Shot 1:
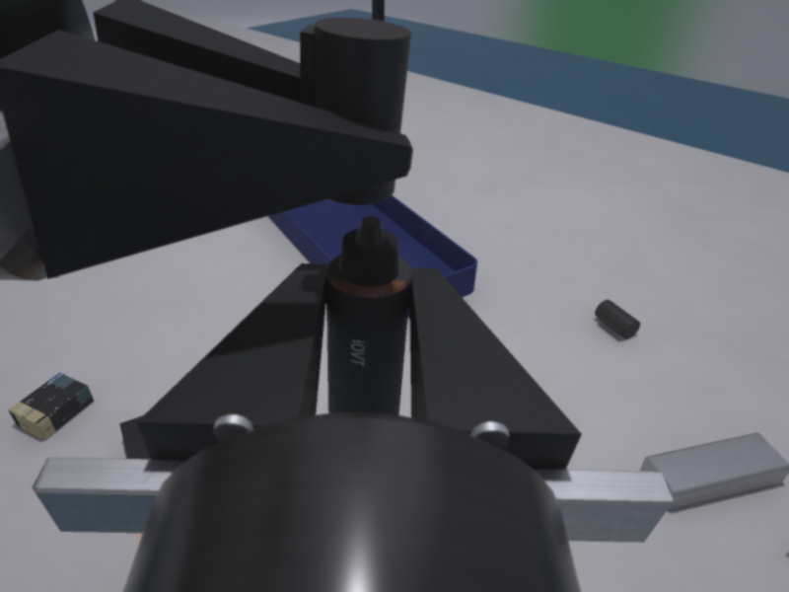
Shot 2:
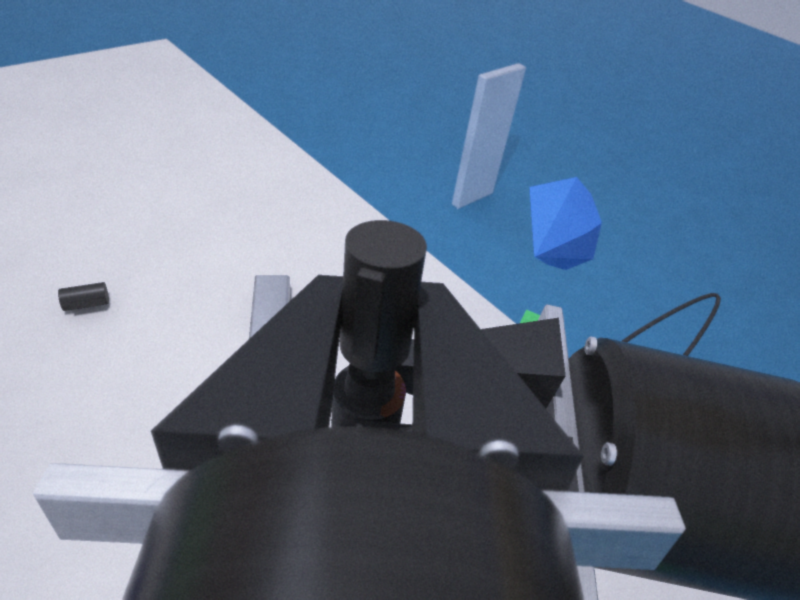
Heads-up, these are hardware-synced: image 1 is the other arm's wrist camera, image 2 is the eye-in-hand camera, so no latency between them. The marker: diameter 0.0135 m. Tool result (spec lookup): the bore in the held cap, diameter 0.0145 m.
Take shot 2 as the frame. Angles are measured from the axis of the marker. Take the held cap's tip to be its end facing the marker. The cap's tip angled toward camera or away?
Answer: toward
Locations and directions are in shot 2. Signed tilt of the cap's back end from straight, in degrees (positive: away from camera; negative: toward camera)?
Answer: +2°
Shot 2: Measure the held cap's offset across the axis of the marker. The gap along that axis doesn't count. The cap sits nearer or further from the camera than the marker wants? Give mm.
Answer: Nearer, 3.8 mm.
